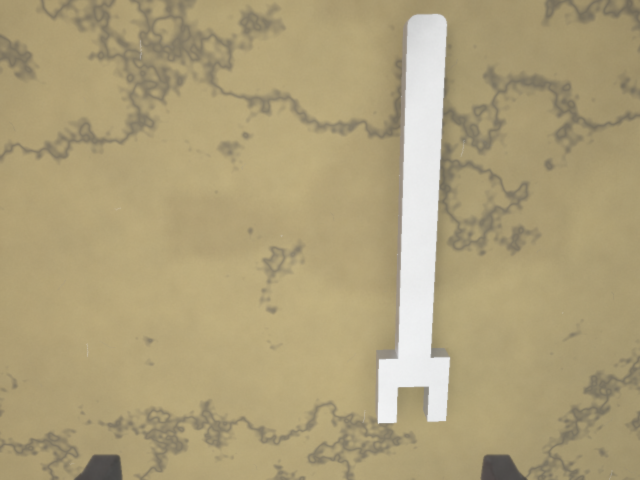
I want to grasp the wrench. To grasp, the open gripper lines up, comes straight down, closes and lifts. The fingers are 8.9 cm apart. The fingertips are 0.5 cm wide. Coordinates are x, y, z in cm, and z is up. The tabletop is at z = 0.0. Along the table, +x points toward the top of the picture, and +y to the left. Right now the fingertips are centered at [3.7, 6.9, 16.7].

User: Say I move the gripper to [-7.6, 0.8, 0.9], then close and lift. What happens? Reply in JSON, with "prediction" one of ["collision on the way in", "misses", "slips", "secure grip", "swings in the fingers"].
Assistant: {"prediction": "misses"}
